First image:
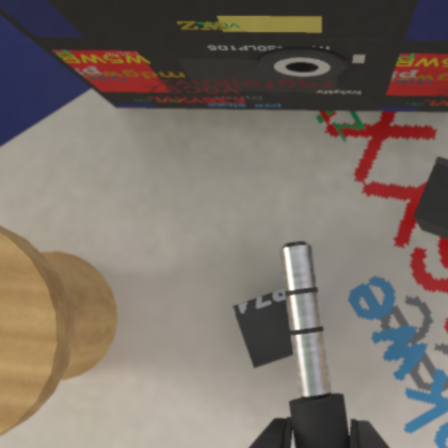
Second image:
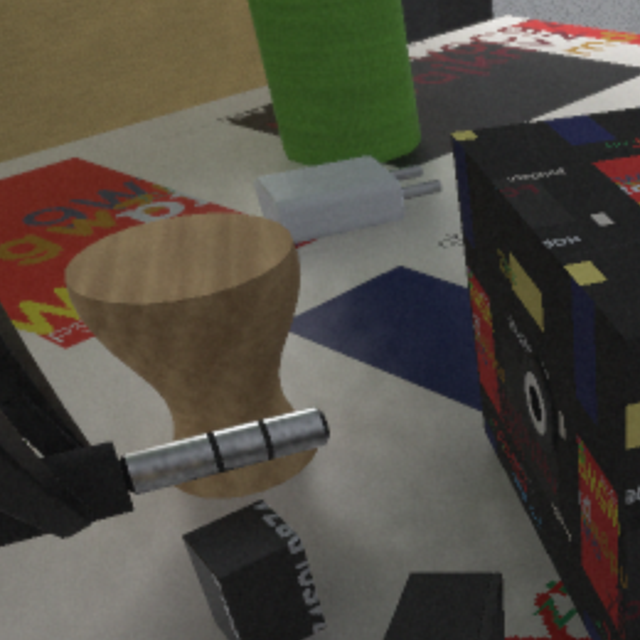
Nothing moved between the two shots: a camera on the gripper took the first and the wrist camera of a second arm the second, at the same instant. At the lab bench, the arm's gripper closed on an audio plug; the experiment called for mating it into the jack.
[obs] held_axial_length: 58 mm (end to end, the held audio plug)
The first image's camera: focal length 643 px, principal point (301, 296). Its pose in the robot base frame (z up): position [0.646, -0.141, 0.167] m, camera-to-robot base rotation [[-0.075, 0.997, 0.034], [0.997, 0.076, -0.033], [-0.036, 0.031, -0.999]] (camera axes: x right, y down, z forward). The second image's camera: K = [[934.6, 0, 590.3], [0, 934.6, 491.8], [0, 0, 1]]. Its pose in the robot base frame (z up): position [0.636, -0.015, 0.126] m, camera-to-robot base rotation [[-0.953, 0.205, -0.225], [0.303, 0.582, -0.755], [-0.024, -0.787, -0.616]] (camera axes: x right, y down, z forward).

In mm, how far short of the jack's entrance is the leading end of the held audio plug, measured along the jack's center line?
34.9 mm
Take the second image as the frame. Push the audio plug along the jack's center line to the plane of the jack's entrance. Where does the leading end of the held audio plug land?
(533, 380)
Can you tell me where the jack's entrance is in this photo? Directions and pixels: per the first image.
(302, 67)
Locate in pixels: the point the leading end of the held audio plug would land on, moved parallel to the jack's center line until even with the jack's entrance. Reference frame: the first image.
(298, 59)
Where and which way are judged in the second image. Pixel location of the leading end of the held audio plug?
(325, 424)
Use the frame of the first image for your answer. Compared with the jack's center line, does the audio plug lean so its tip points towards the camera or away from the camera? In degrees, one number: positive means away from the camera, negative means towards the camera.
4
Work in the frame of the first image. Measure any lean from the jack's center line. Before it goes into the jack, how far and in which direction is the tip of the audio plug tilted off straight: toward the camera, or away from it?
4° away from the camera
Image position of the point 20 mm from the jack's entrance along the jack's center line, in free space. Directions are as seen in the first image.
(299, 169)
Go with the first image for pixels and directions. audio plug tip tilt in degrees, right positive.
-9
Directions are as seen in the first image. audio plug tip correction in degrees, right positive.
9
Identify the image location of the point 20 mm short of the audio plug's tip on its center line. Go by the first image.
(309, 346)
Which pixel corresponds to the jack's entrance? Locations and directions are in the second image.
(535, 403)
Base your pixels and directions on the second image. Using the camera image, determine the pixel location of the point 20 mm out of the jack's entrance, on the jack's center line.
(421, 428)
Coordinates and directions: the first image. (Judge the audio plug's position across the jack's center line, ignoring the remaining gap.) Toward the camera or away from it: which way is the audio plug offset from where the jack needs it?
Toward
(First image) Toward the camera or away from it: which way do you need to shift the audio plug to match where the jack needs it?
Away
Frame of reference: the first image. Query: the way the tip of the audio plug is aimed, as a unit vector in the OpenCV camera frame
[-0.14, -0.99, 0.03]
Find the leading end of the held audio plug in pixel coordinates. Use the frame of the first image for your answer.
(294, 242)
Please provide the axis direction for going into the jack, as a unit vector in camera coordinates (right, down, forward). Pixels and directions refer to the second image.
[0.94, -0.24, 0.26]
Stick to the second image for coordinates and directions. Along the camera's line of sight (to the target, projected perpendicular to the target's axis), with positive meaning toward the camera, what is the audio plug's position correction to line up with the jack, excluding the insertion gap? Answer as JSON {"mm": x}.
{"mm": -2.0}
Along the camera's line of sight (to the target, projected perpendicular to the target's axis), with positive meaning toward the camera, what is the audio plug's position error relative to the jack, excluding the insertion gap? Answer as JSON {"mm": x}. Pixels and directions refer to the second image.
{"mm": 2.0}
